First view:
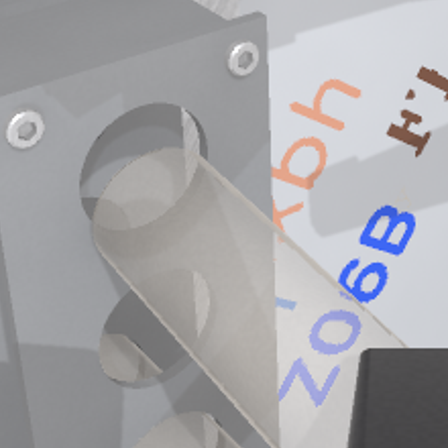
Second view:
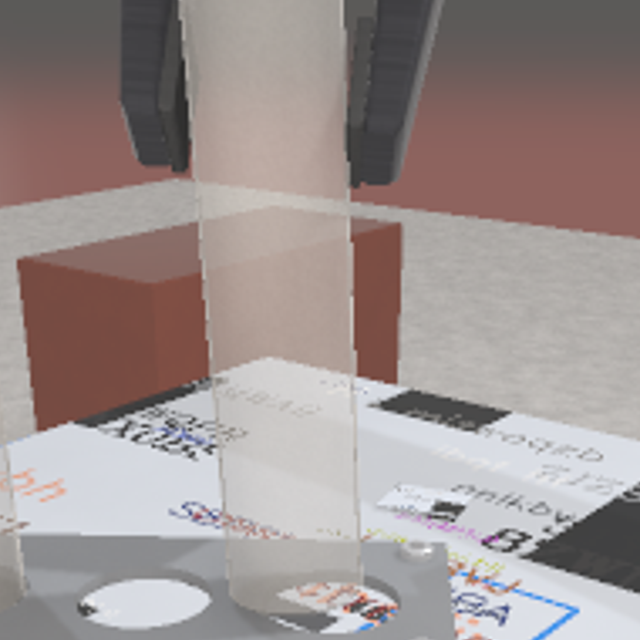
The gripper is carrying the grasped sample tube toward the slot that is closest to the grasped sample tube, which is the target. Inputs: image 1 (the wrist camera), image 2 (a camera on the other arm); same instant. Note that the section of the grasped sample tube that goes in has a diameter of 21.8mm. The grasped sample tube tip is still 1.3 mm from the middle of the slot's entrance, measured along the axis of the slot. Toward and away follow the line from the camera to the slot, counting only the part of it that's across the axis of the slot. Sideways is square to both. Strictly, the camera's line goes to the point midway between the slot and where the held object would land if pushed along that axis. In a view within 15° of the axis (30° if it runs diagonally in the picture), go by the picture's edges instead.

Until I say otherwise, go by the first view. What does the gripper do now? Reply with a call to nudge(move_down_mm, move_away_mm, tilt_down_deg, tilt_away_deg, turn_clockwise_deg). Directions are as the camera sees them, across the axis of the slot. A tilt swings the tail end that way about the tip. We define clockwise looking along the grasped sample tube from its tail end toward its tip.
nudge(-3.6, -4.7, -4, 0, 0)
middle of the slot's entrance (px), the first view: (145, 170)
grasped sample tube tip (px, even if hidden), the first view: (153, 206)
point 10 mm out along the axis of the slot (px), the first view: (180, 197)
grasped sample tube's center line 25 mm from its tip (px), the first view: (234, 289)
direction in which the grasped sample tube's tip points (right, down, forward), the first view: [-0.60, -0.46, 0.66]
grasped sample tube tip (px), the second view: (295, 592)
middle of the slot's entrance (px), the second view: (331, 600)
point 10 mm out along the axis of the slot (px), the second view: (332, 544)
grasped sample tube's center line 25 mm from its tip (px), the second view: (287, 444)
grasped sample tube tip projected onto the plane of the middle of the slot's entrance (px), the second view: (295, 599)
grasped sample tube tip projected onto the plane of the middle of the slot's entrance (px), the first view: (148, 202)

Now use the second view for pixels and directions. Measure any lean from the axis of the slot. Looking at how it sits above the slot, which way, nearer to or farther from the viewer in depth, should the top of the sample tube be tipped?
Toward the viewer

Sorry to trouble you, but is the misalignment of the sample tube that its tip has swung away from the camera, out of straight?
No
